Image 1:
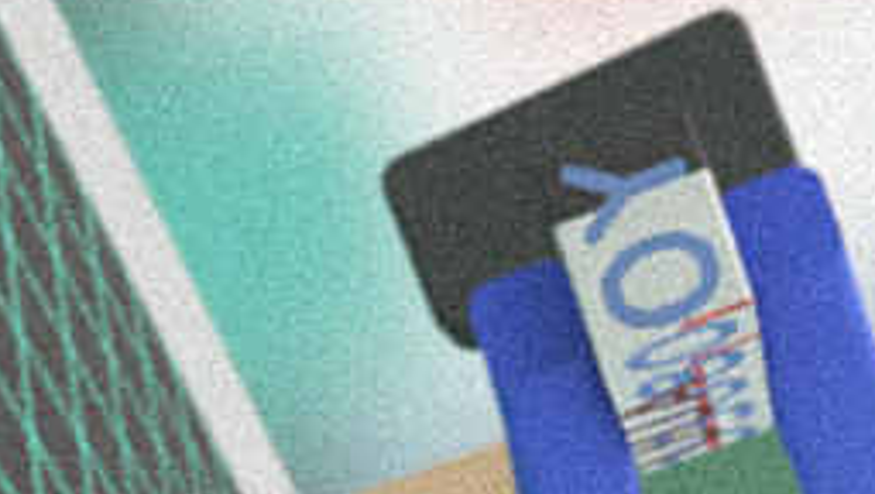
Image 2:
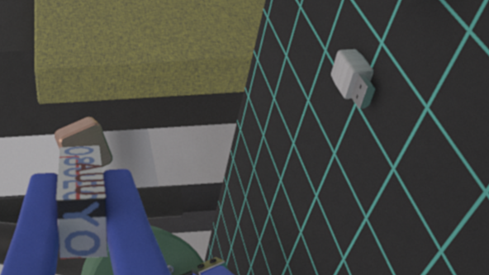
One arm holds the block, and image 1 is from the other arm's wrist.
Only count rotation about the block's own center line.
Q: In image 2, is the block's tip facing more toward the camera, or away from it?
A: away
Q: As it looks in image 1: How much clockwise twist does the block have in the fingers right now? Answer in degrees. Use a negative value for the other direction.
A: 0
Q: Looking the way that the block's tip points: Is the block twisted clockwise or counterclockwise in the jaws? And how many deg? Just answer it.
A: 0 deg
